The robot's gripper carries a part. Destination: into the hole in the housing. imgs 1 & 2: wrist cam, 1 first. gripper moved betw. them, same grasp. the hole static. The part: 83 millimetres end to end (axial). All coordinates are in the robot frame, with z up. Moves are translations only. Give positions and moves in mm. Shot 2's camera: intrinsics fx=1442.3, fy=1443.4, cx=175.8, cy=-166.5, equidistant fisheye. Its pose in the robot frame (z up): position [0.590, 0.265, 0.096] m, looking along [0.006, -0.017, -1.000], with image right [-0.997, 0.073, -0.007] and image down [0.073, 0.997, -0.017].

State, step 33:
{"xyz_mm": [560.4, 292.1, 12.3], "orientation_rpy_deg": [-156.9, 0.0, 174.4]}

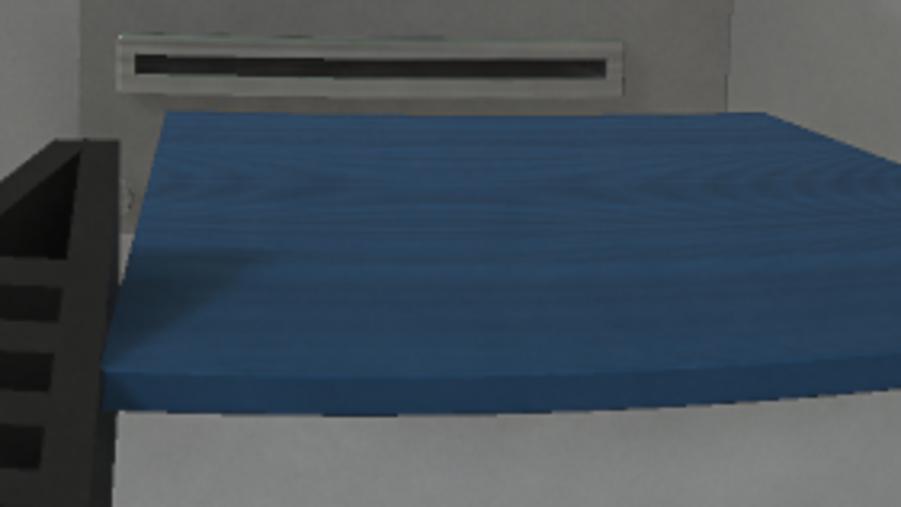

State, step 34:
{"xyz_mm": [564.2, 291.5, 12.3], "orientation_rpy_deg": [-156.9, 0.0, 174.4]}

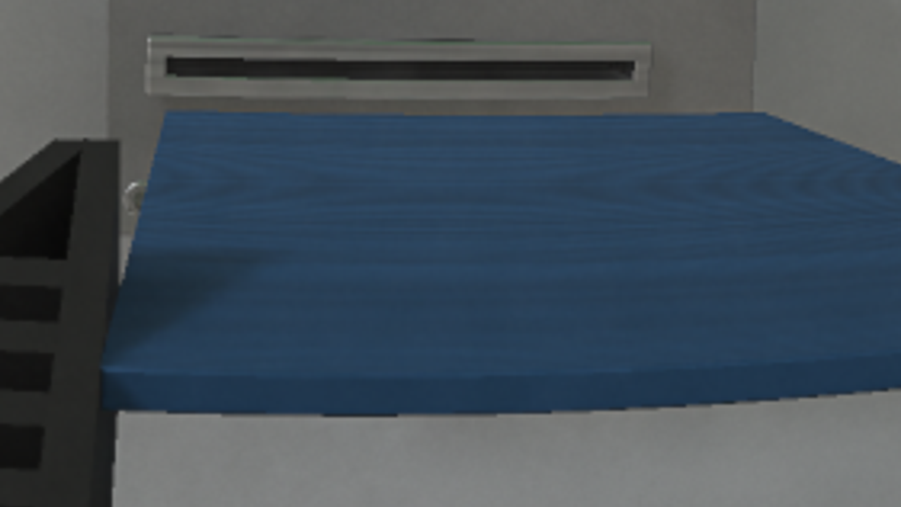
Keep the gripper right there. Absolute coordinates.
[564.2, 291.5, 12.3]
